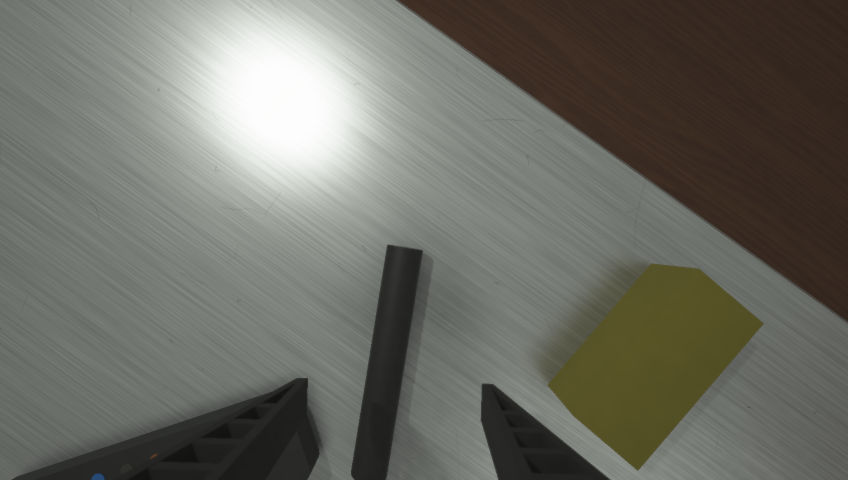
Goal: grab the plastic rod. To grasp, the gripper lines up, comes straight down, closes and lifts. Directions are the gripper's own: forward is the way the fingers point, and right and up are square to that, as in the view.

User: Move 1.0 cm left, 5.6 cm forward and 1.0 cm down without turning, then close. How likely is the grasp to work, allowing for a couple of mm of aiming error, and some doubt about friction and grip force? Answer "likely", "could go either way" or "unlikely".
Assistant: could go either way
